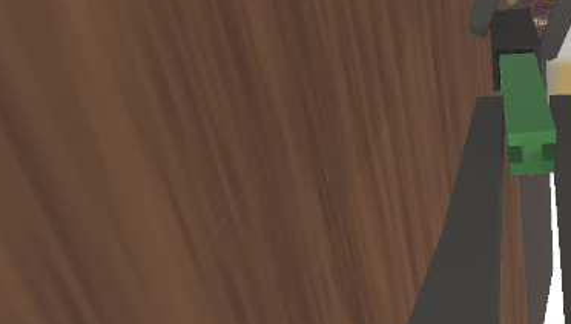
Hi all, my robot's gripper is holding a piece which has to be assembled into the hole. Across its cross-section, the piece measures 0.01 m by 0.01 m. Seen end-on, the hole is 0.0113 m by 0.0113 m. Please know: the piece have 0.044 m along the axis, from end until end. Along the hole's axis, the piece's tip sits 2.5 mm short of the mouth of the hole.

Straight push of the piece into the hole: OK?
Yes. It's lined up and straight, so slide it straight in.

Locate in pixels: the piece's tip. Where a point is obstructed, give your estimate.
[517, 69]

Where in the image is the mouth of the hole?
[517, 68]

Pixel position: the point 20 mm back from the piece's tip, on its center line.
[523, 101]

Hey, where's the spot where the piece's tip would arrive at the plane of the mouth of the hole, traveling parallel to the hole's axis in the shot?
[517, 66]

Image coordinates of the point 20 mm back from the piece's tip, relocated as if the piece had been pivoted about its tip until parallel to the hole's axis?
[523, 100]
